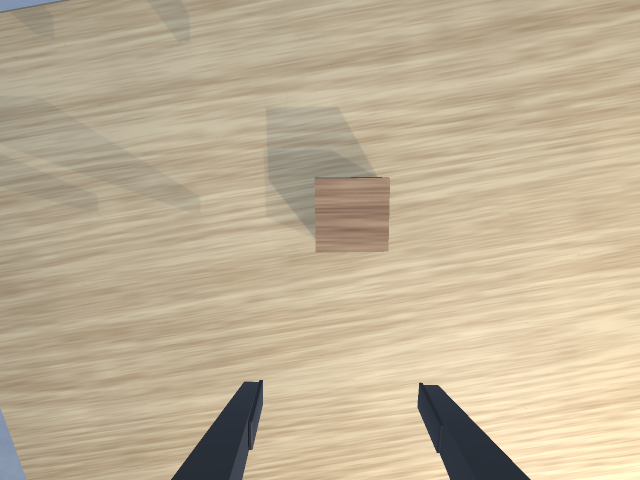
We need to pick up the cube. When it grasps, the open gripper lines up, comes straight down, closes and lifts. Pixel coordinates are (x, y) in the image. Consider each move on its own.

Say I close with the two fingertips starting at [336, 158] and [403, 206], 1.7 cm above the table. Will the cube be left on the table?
Yes

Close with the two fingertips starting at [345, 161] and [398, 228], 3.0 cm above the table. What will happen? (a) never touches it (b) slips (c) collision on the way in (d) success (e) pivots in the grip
b

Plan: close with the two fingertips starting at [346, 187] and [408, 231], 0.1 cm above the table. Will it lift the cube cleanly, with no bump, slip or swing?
No.

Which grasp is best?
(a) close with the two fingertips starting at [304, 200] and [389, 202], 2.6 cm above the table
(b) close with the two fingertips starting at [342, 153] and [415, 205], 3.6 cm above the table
(a)

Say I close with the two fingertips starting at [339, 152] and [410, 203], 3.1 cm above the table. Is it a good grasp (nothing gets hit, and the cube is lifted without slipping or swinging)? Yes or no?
No

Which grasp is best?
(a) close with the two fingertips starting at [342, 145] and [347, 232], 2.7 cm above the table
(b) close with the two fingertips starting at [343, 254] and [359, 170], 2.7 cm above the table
(b)
